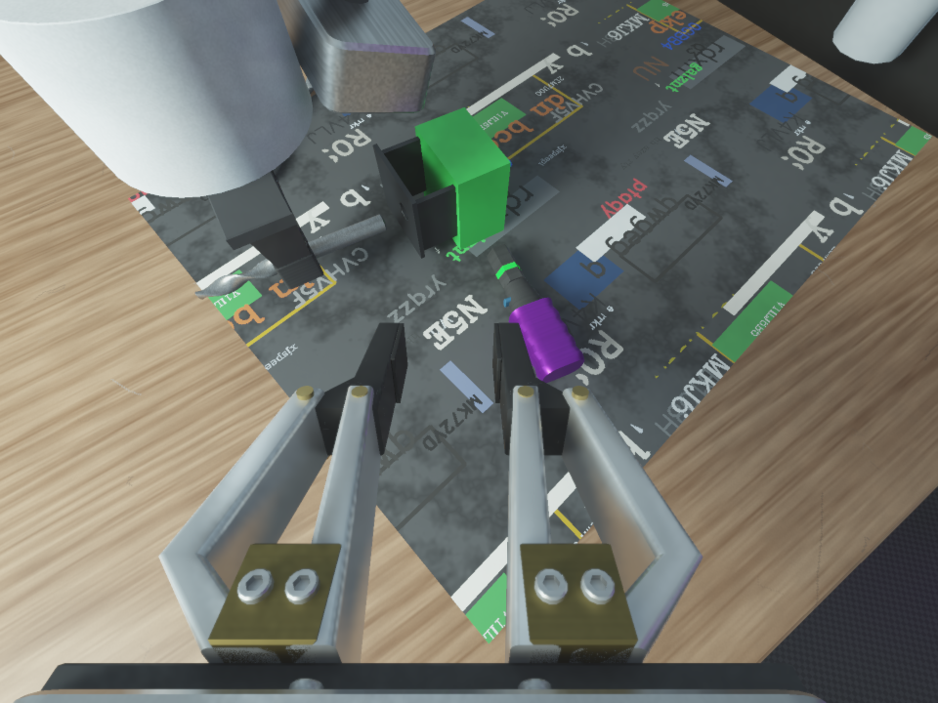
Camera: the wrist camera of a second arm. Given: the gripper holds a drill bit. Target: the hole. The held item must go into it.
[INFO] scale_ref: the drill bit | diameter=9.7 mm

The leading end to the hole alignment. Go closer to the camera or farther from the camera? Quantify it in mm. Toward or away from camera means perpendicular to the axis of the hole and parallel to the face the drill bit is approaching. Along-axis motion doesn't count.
Hard to tell from this view: probably between 8.0 mm closer and 4.0 mm farther. A closer look or another angle would help.
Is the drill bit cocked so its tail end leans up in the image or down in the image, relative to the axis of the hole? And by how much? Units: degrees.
1 deg up
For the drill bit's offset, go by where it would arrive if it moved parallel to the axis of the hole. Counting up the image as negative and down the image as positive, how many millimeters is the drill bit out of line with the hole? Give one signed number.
+1.0 mm
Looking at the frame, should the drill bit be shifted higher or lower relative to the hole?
Higher
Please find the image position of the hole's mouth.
(403, 211)
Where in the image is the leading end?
(384, 221)
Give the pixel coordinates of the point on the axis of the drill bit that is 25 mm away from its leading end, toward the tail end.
(343, 238)
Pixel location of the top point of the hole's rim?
(399, 202)
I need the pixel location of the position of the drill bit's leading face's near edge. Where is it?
(384, 221)
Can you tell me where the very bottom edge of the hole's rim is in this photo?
(407, 220)
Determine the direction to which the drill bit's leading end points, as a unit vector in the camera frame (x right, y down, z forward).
[0.89, -0.42, 0.19]
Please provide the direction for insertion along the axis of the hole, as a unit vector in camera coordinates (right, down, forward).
[0.87, -0.45, 0.20]
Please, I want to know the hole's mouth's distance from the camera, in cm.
26.0 cm
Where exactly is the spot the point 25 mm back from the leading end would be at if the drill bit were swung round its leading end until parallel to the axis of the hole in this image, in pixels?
(343, 239)
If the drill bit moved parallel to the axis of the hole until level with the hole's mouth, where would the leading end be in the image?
(402, 213)
